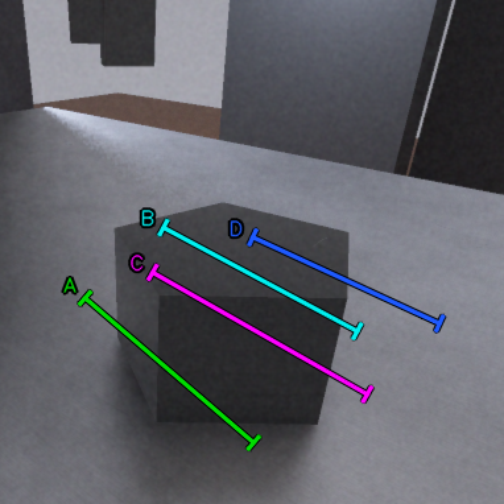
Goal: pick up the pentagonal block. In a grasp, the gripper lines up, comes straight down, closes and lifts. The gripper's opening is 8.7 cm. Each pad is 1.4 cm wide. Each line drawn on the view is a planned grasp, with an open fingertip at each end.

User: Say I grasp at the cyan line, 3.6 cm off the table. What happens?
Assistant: It's held firmly, and lifts cleanly.
